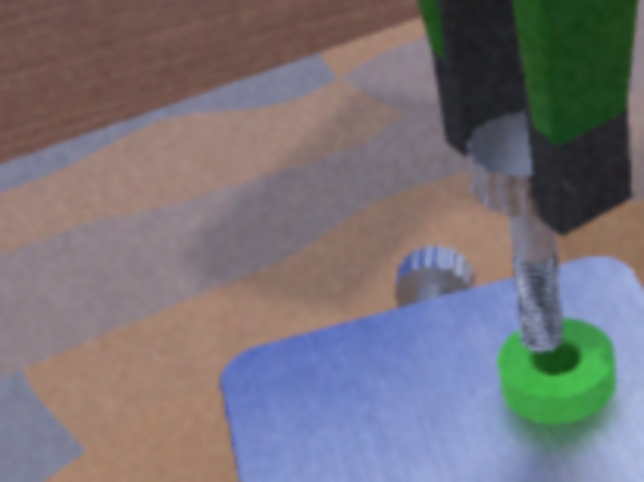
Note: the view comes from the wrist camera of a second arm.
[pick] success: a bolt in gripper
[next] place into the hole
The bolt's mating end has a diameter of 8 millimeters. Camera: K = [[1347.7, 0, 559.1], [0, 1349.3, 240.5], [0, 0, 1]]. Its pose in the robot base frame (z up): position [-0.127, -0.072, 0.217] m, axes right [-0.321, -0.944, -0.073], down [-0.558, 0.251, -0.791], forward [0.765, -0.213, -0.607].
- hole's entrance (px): (556, 356)
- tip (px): (542, 337)
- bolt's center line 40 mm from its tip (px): (526, 152)
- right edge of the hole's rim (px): (580, 353)
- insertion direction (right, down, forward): [0.07, 0.79, 0.61]
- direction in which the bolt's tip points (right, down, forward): [0.05, 0.79, 0.61]
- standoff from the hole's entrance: 4 mm
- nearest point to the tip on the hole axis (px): (554, 337)
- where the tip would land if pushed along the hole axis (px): (544, 356)
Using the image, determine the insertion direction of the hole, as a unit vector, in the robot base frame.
[0.00, 0.00, -1.00]
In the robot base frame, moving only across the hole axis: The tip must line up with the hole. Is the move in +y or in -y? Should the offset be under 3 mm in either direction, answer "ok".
ok
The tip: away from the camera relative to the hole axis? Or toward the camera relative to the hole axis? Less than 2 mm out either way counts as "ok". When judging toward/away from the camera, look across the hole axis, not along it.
ok
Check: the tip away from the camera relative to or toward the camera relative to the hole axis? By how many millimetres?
0 mm
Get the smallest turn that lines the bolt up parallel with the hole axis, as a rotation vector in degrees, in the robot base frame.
[-1, 0, 0]
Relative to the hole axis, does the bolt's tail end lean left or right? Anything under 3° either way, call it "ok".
ok
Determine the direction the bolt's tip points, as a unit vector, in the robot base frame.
[0.01, 0.02, -1.00]
